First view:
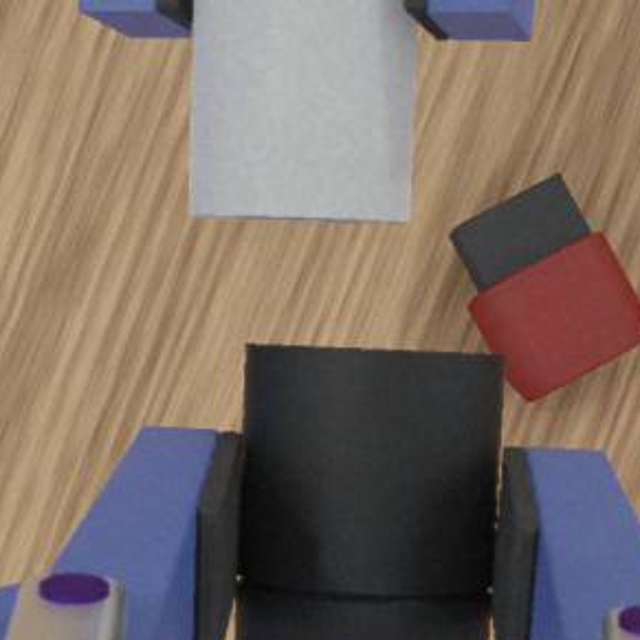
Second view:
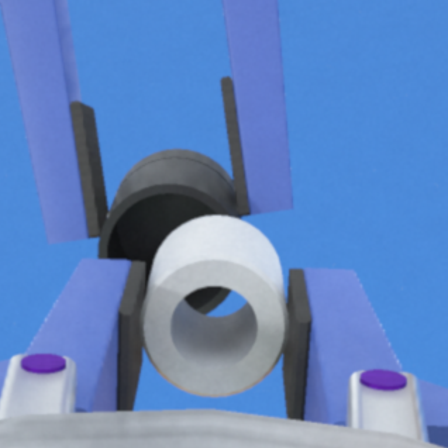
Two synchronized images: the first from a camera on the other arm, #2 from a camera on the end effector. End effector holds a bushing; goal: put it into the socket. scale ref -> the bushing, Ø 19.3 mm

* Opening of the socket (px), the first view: (375, 348)
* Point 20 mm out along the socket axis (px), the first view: (387, 113)
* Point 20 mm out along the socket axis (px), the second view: (162, 292)
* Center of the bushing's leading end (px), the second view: (216, 279)
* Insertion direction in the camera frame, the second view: [0.09, -0.35, 0.93]
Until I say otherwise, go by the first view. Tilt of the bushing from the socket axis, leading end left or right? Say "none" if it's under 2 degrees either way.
none
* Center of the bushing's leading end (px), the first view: (298, 219)
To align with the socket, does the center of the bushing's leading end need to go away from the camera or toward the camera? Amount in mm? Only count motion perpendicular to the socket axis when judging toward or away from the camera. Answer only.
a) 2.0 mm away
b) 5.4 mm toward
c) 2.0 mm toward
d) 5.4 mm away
c
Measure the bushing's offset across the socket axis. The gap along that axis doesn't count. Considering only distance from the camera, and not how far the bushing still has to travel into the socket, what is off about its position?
It is too far from the camera
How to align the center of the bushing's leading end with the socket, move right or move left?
Right
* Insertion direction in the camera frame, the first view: [-0.04, 0.99, 0.14]
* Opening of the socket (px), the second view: (169, 255)
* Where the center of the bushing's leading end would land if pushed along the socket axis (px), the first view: (293, 345)
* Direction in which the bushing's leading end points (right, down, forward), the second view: [0.09, -0.31, 0.95]
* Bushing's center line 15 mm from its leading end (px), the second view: (214, 306)
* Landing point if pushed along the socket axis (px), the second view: (217, 260)
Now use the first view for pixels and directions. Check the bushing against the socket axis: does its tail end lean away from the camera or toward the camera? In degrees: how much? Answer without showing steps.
2 degrees toward
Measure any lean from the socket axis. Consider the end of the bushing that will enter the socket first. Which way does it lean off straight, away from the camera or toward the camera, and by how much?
Away from the camera, 2°
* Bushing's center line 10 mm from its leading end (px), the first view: (302, 101)
